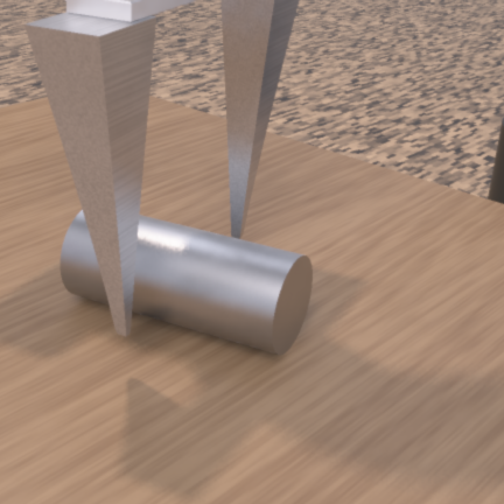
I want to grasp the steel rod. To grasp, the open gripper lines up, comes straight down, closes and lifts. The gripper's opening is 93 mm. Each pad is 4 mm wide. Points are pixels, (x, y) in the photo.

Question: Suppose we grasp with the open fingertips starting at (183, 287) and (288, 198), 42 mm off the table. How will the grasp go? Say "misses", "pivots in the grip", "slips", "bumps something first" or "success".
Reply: misses
